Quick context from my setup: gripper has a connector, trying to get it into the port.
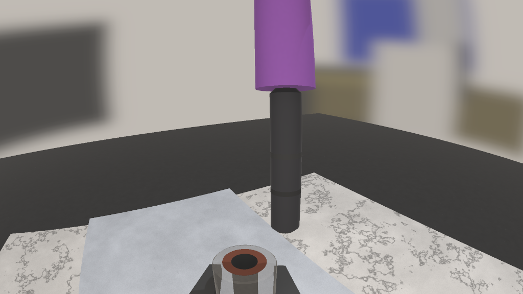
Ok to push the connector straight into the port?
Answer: No. Shift the connector 10 mm to the left and 2 mm further from the camera. Then push it straight in.
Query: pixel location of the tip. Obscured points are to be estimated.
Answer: [284, 228]
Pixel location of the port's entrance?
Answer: [244, 261]
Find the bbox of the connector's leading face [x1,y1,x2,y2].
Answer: [275, 223, 294, 233]
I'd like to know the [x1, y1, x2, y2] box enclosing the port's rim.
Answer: [231, 253, 257, 269]
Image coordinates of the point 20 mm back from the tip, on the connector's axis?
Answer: [286, 139]
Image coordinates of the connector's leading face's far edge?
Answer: [284, 223]
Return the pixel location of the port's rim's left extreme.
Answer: [231, 260]
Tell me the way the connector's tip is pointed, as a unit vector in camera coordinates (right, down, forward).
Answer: [0.02, 0.99, 0.12]
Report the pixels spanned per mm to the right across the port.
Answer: 3.9
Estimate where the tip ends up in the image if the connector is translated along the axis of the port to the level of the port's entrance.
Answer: [282, 267]
